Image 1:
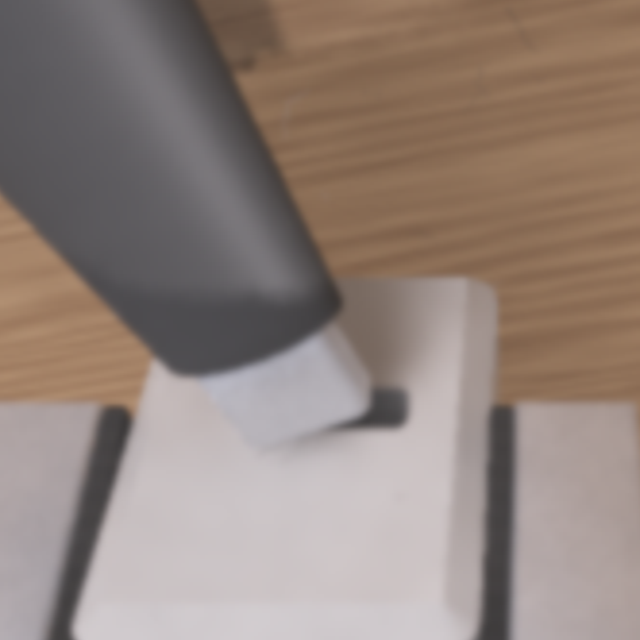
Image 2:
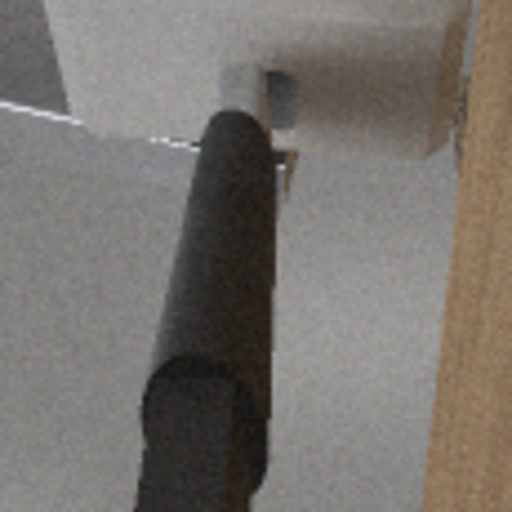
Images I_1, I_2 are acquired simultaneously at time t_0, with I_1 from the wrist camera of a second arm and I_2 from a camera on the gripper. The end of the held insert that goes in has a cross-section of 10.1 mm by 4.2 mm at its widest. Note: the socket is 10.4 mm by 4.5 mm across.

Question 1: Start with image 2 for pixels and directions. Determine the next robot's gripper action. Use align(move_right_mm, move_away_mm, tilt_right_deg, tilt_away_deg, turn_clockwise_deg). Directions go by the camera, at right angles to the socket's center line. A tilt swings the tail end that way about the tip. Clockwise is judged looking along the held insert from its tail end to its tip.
align(2.3, 1.7, 2, 20, 5)
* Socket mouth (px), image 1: (341, 408)
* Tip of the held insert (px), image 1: (310, 413)
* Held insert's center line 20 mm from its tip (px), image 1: (170, 214)
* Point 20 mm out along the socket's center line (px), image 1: (308, 199)
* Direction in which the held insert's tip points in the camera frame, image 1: [0.34, 0.67, 0.66]
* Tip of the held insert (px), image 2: (247, 105)
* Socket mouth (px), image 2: (272, 101)
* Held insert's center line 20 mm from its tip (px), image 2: (228, 256)
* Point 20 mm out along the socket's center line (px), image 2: (258, 294)
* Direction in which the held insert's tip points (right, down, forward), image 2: [0.00, -0.80, 0.60]
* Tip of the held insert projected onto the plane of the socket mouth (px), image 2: (248, 89)
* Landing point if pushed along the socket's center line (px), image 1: (313, 429)
